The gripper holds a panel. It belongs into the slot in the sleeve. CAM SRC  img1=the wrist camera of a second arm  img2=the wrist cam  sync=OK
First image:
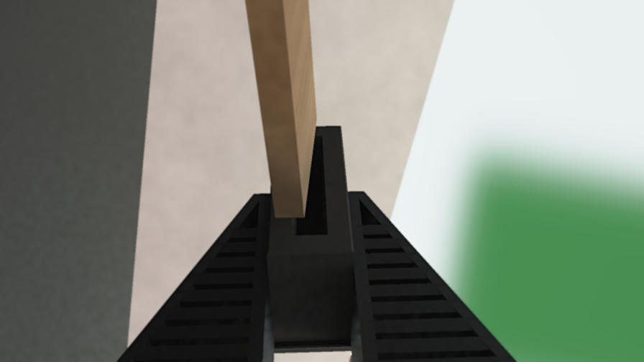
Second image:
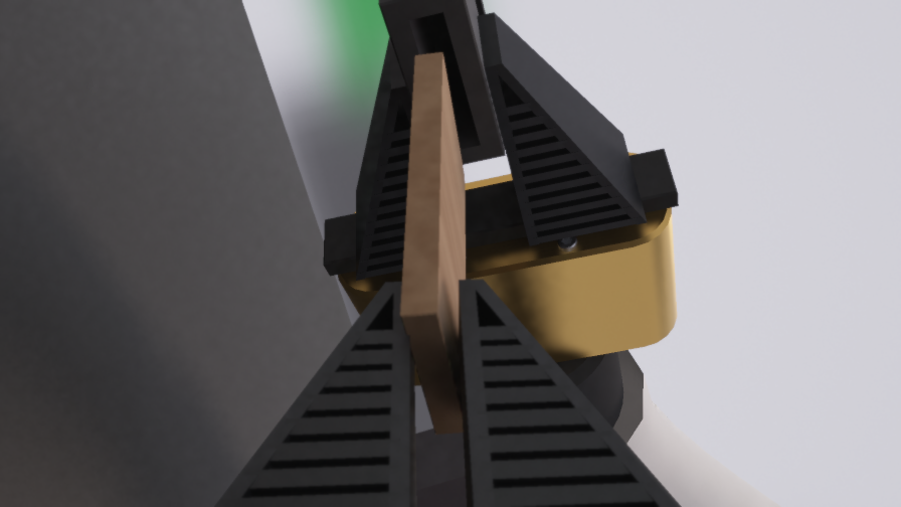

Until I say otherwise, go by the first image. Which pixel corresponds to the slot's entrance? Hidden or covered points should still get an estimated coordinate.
[308, 180]

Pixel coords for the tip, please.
[298, 164]

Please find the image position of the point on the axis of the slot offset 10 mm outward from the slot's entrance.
[307, 141]

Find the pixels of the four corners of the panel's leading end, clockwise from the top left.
[293, 119], [316, 119], [304, 218], [275, 218]

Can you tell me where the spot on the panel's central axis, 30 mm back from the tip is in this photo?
[284, 22]

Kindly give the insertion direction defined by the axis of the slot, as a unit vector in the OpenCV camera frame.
[0.00, 0.78, 0.63]

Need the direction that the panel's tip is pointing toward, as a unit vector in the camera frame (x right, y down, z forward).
[0.05, 0.76, 0.65]

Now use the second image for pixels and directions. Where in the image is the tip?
[441, 119]

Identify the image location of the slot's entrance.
[446, 86]

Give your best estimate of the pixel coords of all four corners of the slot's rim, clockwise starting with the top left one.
[408, 20], [443, 12], [480, 145], [450, 151]

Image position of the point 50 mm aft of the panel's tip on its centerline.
[437, 316]

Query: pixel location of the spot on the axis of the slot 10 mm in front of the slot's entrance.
[448, 116]

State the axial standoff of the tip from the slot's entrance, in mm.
7 mm

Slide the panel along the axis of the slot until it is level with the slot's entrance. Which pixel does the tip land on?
[440, 99]

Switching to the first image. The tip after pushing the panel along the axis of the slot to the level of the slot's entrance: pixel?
[299, 189]

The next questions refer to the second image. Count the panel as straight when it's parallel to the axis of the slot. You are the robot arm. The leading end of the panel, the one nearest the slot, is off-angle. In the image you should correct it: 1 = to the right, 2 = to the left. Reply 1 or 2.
2

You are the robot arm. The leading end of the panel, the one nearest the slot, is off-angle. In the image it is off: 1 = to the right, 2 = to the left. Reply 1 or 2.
1

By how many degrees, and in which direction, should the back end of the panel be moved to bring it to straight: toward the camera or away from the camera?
2°, toward the camera

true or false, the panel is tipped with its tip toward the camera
true

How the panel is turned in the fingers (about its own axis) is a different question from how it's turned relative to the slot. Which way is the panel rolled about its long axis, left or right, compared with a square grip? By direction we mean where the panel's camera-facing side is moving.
left

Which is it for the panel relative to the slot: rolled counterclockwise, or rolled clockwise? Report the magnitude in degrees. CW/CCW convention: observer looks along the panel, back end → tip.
clockwise, 6°

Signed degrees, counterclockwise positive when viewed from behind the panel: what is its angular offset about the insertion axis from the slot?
-6

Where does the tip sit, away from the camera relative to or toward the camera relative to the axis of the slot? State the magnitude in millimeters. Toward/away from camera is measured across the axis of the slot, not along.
away, 3 mm

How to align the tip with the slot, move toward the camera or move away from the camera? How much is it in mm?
toward, 3 mm

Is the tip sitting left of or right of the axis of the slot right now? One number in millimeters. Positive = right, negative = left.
-1

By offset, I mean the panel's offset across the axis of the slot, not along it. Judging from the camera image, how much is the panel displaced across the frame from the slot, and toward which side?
1 mm toward the left
